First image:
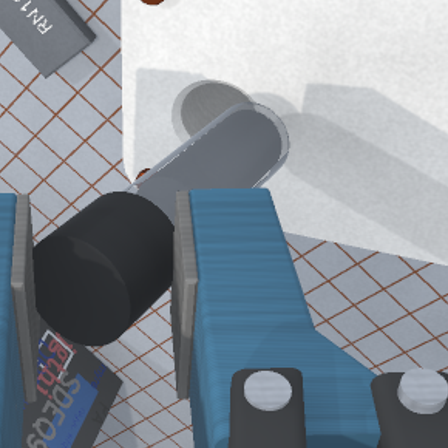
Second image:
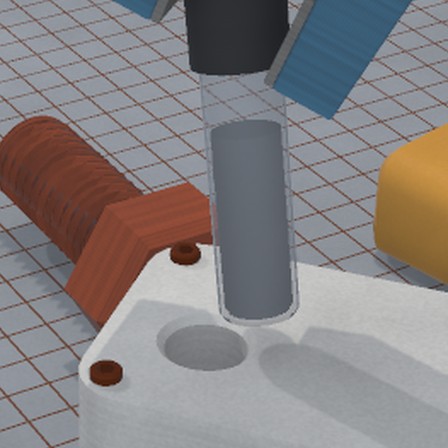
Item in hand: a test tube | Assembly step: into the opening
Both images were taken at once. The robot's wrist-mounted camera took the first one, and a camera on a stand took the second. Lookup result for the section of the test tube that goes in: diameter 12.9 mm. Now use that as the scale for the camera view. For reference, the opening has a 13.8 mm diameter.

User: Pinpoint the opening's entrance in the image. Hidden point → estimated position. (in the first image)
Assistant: (216, 122)
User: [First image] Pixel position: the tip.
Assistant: (254, 138)
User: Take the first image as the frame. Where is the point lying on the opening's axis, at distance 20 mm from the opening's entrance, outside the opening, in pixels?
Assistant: (182, 189)
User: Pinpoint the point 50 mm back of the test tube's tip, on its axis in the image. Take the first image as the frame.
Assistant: (97, 274)
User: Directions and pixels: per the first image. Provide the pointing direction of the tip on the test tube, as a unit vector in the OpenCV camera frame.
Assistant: [0.51, -0.48, 0.71]
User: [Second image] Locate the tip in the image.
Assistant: (259, 313)
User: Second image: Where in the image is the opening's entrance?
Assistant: (206, 341)
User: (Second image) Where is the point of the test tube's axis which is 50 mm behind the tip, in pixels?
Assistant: (235, 5)
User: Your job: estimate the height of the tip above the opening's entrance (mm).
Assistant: 6 mm
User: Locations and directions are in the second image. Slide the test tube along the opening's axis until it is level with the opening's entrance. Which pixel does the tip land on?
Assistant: (257, 343)
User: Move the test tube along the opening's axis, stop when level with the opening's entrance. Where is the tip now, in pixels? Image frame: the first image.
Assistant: (263, 118)
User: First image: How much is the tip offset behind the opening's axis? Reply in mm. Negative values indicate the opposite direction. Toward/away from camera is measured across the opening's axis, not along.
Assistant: -5
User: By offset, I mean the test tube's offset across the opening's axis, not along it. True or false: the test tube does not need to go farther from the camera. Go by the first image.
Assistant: False
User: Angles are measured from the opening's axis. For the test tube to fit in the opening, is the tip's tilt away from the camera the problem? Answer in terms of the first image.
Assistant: Yes
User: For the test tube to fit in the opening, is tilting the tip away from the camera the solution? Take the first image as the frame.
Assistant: No
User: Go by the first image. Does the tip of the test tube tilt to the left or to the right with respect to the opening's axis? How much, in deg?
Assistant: right, 13°
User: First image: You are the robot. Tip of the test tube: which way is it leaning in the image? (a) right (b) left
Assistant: a
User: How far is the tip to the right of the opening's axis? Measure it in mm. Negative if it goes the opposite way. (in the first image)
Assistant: 7
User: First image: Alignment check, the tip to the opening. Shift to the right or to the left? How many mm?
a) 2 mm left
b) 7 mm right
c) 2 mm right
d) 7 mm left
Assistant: d
